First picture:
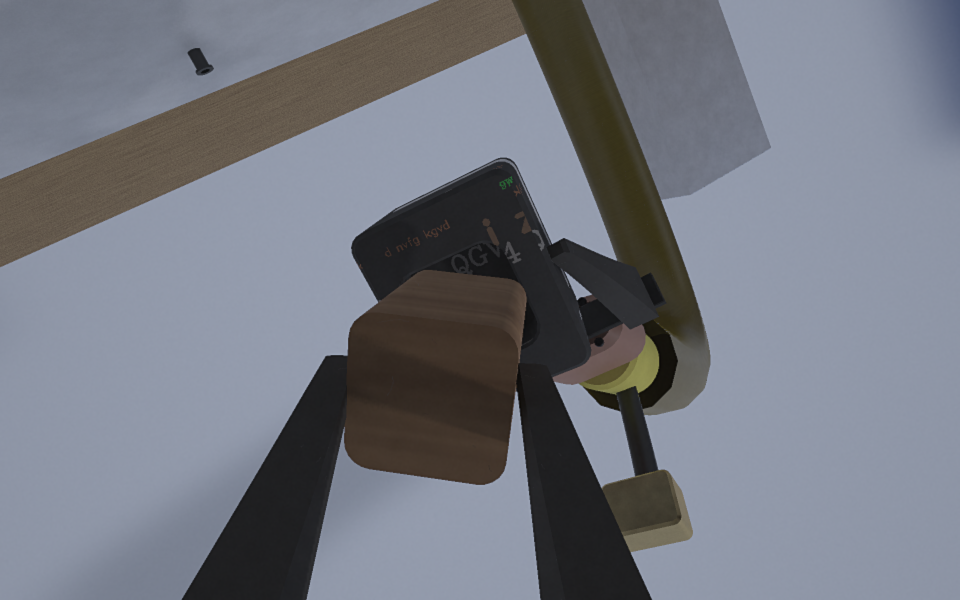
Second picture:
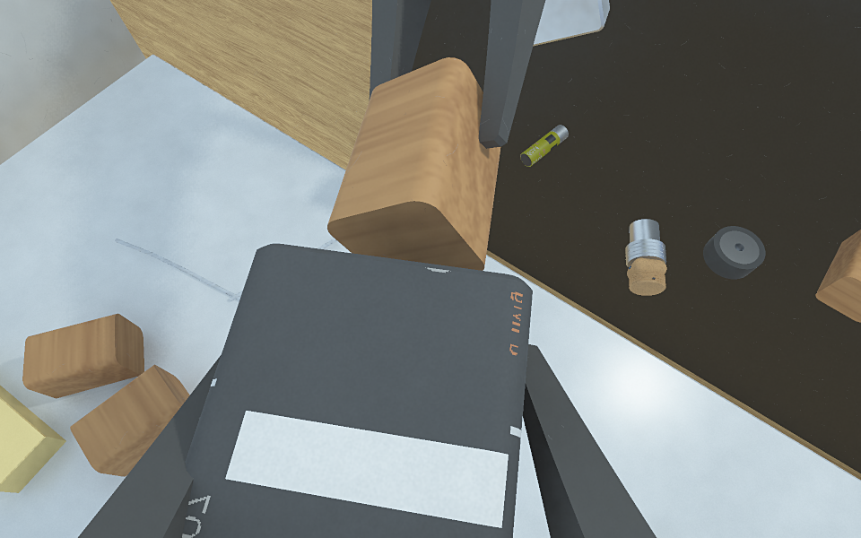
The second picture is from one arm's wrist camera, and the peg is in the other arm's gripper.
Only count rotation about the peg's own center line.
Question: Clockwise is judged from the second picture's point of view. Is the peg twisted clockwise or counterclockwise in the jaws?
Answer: counterclockwise
